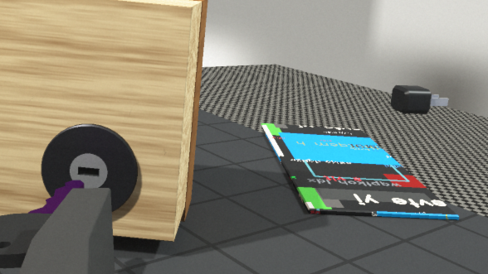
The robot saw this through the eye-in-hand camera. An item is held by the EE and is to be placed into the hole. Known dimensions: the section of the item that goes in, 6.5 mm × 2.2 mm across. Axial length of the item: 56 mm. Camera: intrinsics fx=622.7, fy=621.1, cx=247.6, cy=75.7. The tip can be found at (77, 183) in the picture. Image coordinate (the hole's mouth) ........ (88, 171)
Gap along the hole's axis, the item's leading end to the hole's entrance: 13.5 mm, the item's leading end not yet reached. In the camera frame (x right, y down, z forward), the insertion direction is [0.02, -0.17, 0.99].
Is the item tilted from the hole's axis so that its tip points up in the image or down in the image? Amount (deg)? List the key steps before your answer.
Tip at (77, 183)
50 mm back along its center line: (4, 249)
If it were straight, that would be at (14, 256)
The difference has a component of 6.6 px up in the image
At about 4.1 px/mm, that's 6.6 / 4.1 = 1.6 mm
Its tail end leans asin(1.6 / 50) = 2° that way, so its tip points down in the image
=> 2 degrees down
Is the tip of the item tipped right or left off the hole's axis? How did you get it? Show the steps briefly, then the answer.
Tip at (77, 183)
50 mm back along its center line: (4, 249)
If it were straight, that would be at (14, 256)
The difference has a component of 9.5 px left
At about 4.33 px/mm, that's 9.5 / 4.33 = 2.2 mm
Its tail end leans asin(2.2 / 50) = 3° that way, so its tip points right
=> Right
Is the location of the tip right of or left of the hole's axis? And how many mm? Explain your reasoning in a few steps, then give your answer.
Tip at (77, 183), hole at (88, 171)
Gap along the axis ≈ 13.5 mm
Pushed straight in, it lands at (88, 169)
Its miss has a component of 0.3 px right
Scale that way ≈ 3.02 px/mm
Offset = 0.3 / 3.02 = 0.1 mm
=> 0.1 mm right
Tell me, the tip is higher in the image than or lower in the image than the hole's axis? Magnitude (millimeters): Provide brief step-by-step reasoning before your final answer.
Tip at (77, 183), hole at (88, 171)
Gap along the axis ≈ 13.5 mm
Pushed straight in, it lands at (88, 169)
Its miss has a component of 2.1 px up in the image
Scale that way ≈ 2.91 px/mm
Offset = 2.1 / 2.91 = 0.7 mm
=> 0.7 mm higher
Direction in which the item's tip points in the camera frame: [0.06, -0.13, 0.99]
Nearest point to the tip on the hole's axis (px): (76, 185)
